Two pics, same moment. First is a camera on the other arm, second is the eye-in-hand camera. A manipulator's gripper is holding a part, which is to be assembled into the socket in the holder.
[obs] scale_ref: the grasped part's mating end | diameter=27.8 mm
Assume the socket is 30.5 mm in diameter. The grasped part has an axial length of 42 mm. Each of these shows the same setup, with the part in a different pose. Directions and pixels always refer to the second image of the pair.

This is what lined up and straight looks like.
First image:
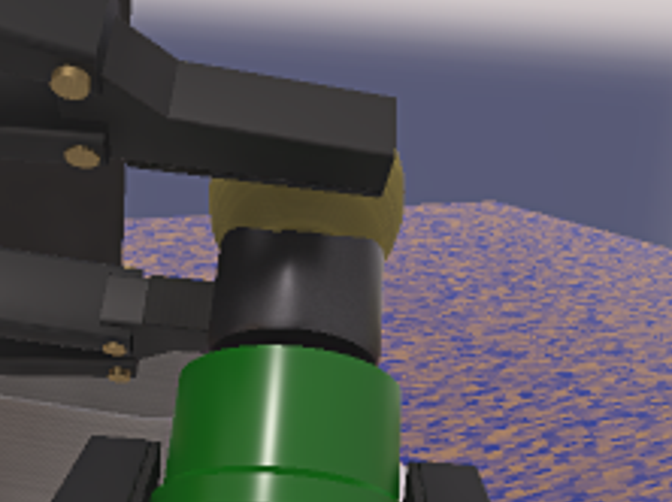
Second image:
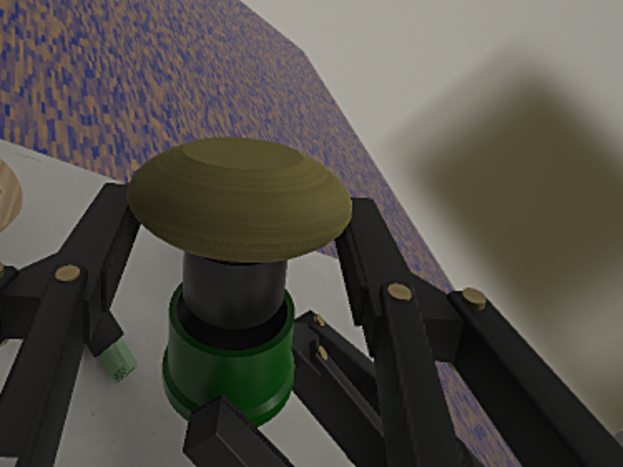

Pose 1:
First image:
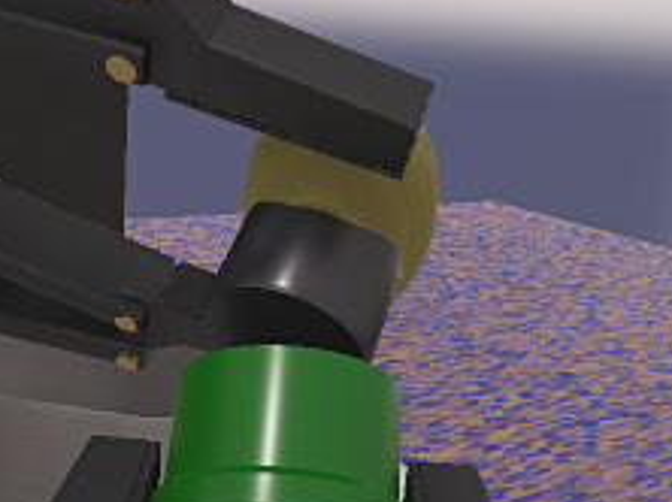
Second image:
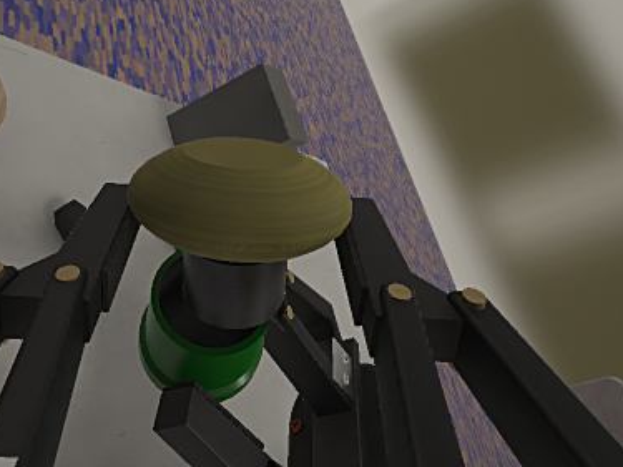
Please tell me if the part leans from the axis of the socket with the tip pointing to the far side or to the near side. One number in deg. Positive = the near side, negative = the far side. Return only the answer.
14
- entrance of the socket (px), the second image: (213, 294)
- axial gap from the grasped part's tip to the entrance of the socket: 5.5 mm

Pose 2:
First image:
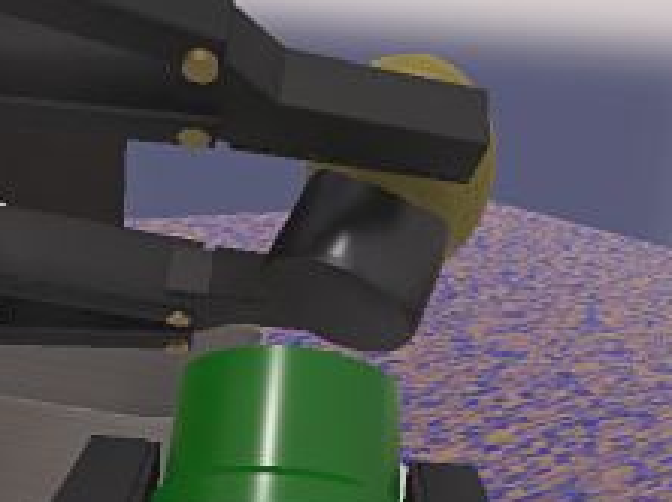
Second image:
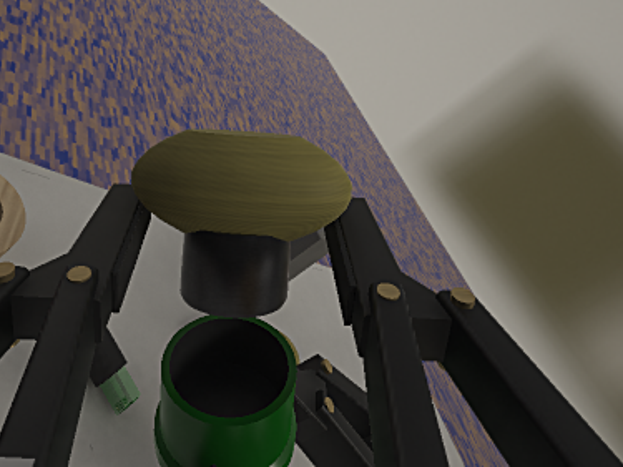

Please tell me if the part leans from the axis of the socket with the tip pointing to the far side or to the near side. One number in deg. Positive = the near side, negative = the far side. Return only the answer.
20
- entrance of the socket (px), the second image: (229, 362)
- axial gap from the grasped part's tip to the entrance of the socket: 15.2 mm

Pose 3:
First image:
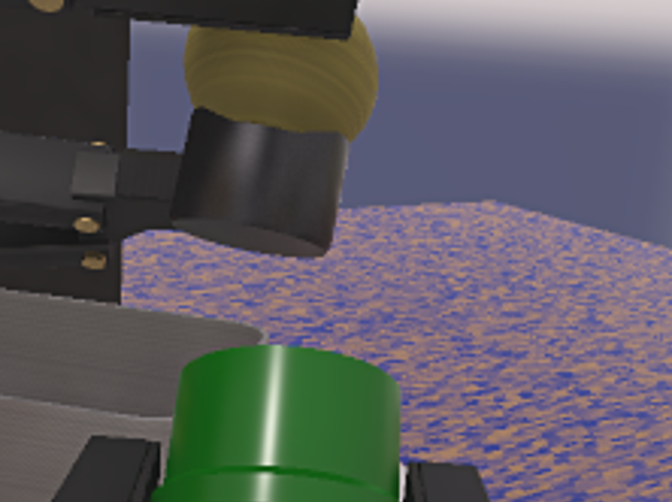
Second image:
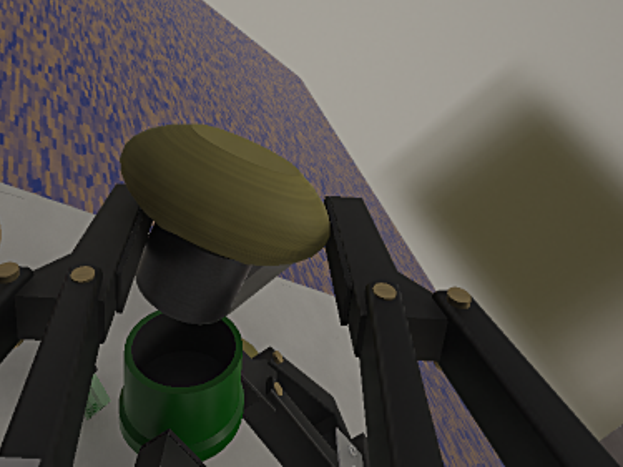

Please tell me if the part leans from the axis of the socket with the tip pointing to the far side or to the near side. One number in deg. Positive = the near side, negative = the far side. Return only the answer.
3
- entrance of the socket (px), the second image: (184, 344)
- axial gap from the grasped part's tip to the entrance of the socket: 26.0 mm

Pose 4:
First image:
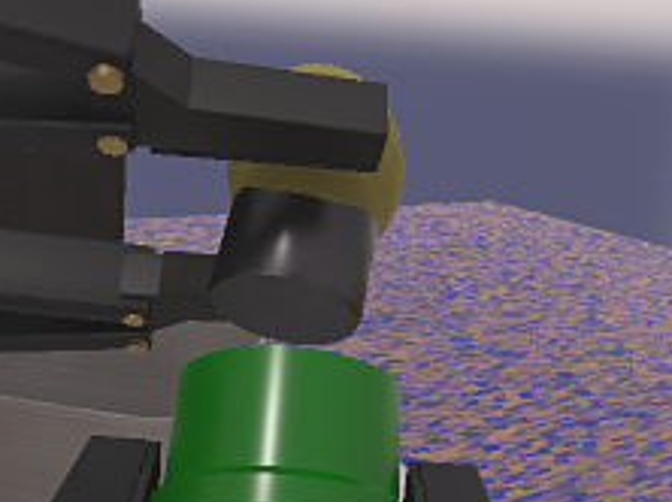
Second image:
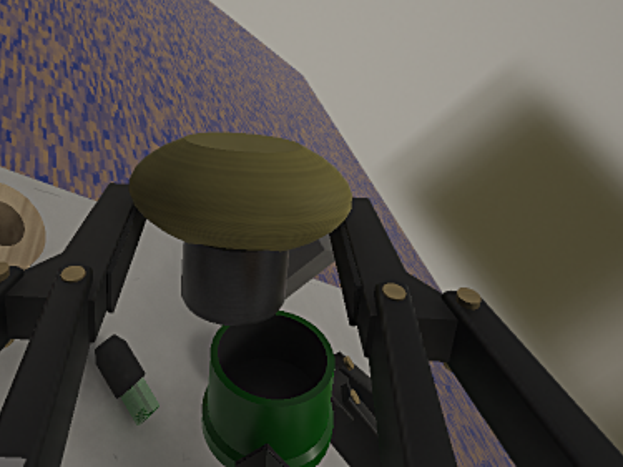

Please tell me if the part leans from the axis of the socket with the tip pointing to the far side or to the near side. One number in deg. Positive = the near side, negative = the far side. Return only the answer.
7
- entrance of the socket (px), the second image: (272, 352)
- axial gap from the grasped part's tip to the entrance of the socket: 18.9 mm
